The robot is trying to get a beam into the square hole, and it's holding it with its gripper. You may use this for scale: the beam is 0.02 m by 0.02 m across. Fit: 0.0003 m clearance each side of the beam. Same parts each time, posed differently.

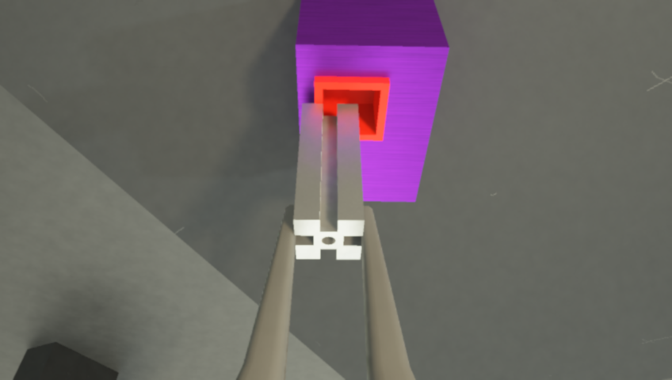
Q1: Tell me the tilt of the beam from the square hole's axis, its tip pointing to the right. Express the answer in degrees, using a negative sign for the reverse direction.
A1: 0

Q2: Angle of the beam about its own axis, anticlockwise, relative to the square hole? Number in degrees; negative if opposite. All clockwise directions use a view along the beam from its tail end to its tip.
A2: 0

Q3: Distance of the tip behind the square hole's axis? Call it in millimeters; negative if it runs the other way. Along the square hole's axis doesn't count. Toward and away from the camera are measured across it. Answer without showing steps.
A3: +5.1

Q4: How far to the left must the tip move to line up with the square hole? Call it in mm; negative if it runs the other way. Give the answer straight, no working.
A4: -7.8

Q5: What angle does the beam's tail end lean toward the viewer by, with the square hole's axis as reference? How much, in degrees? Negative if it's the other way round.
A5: -2

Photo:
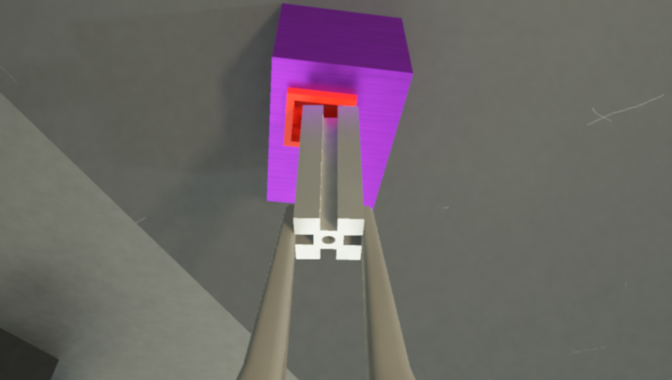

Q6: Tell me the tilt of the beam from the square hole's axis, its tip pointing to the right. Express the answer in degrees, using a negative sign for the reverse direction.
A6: 0

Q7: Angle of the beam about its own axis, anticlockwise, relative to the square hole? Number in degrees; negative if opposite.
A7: +6

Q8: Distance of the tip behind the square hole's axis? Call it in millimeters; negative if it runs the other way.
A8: -4.1

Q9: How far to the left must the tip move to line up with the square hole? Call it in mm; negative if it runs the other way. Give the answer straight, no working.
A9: +4.5

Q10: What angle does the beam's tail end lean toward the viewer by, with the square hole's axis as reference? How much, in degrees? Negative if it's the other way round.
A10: 0

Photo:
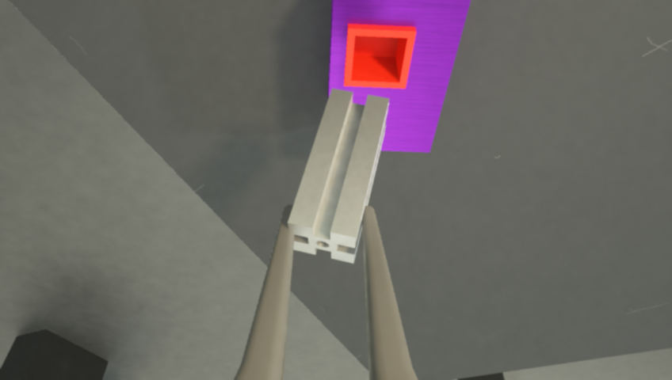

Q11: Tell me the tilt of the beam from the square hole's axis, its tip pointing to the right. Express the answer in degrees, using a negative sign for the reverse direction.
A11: +15

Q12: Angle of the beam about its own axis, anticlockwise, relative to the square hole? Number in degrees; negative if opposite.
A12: +2

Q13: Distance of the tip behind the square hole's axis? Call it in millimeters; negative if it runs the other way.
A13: +0.3

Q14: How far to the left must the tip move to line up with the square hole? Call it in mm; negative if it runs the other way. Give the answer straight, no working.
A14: -8.8

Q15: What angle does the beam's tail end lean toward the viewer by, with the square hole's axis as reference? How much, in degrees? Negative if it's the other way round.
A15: -11

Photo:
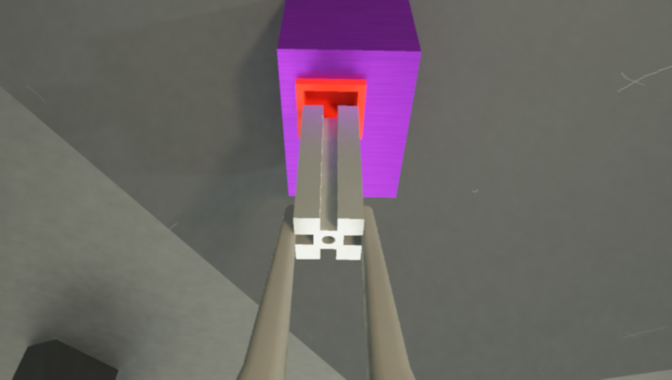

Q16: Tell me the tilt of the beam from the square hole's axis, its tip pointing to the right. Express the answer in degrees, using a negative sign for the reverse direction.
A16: 0

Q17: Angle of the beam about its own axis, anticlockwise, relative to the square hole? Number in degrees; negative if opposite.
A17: 0

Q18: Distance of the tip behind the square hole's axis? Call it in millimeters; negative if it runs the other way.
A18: 0.0

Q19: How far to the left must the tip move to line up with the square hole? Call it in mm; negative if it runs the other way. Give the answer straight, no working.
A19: 0.0

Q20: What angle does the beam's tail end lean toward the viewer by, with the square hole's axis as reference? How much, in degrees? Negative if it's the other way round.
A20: 0

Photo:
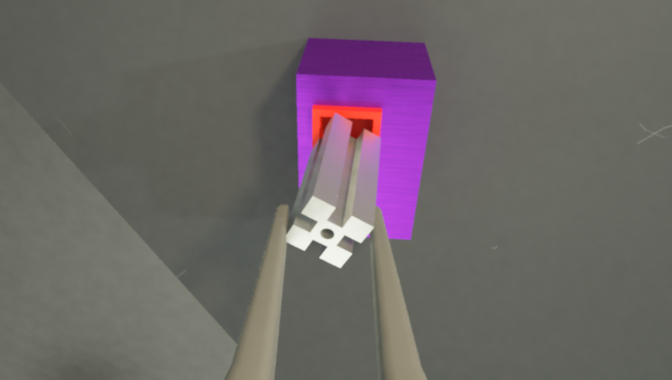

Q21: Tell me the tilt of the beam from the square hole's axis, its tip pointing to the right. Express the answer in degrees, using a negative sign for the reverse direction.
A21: +3

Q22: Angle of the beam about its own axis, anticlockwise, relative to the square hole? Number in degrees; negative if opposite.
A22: -27

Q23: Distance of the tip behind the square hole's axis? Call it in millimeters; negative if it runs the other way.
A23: +0.3

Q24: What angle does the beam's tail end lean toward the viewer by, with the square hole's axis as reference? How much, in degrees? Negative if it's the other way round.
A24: 0

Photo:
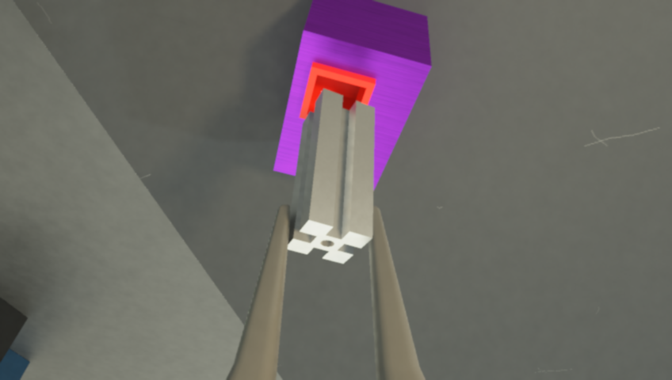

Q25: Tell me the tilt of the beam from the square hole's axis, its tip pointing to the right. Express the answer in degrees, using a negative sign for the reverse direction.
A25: -3

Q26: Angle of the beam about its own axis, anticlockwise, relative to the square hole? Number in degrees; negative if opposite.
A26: -11

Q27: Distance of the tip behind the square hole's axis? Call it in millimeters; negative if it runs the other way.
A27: -10.0

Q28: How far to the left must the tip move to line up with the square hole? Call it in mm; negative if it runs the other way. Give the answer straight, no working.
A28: +1.7

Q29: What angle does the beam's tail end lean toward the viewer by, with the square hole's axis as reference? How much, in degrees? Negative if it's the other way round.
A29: -9
